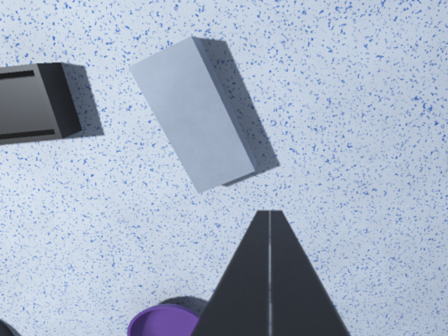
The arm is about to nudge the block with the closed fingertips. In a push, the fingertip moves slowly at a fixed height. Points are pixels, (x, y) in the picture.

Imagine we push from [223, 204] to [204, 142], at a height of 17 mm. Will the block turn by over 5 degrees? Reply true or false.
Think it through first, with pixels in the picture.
In the picture, it goes mostly up.
The center of mass is at [198, 118].
The push's line passes through the center of mass.
Pushing up, through the center of mass, slides it with almost no turn.
Answer: false
